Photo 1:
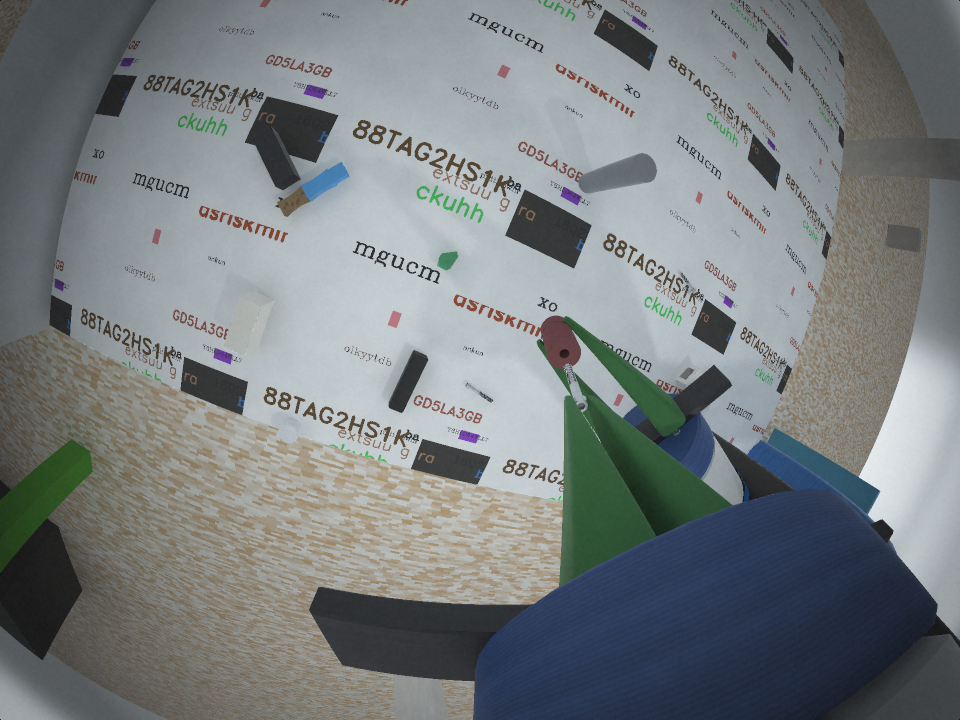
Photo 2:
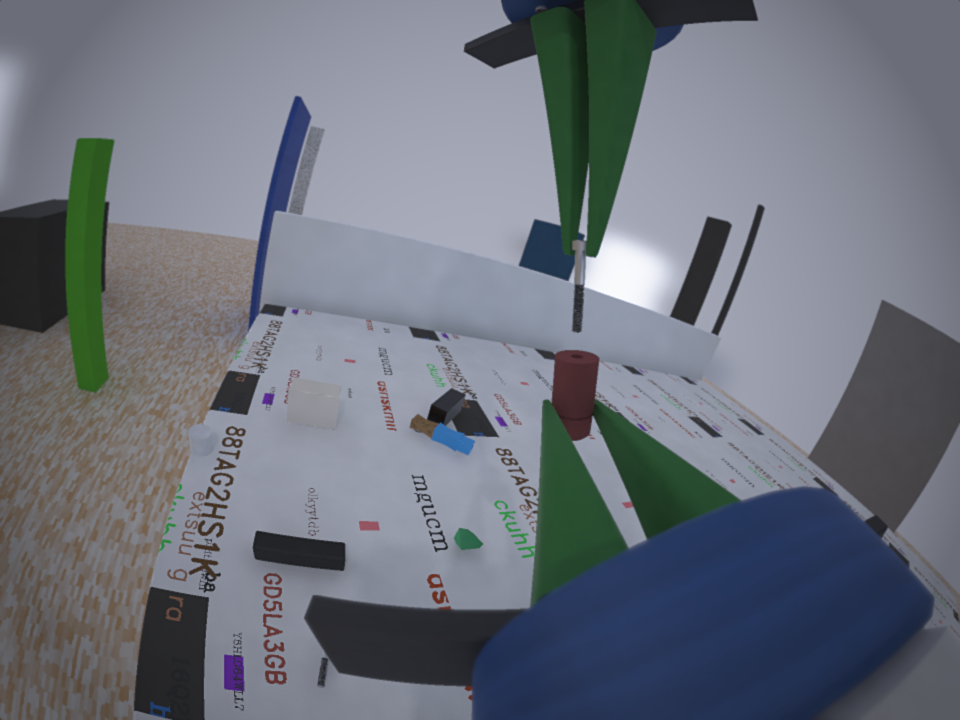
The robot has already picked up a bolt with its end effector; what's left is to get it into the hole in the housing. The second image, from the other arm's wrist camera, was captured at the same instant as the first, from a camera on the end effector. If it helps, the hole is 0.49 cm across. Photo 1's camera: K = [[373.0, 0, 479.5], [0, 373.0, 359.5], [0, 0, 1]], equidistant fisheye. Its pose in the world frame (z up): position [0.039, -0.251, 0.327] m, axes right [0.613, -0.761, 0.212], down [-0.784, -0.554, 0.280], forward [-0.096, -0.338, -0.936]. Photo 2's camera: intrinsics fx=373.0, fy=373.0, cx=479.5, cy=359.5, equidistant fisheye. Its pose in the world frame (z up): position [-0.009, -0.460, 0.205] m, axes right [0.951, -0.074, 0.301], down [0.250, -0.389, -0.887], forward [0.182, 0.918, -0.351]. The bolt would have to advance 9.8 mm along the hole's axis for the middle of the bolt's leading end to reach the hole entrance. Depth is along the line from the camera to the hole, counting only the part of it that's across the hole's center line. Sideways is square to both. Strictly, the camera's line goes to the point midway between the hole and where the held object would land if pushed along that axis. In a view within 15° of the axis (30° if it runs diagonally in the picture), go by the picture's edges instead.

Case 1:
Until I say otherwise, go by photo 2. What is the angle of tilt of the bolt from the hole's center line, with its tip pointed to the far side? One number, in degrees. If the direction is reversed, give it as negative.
0.0
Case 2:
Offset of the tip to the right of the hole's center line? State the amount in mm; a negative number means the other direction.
-1
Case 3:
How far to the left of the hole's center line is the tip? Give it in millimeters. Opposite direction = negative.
1
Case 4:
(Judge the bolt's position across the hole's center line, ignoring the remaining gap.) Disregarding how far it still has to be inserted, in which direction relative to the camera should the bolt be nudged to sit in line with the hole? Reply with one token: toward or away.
away
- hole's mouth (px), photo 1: (564, 353)
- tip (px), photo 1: (567, 367)
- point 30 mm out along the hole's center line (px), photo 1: (575, 386)
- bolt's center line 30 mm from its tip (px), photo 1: (580, 403)
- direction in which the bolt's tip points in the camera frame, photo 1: [0.04, -0.45, 0.89]
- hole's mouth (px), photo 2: (577, 356)
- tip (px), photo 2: (576, 331)
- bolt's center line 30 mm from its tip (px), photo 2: (580, 246)
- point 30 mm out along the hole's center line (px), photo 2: (582, 274)
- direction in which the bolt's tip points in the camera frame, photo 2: [0.00, 0.95, 0.32]
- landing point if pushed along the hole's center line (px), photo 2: (574, 357)
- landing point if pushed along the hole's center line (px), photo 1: (564, 357)
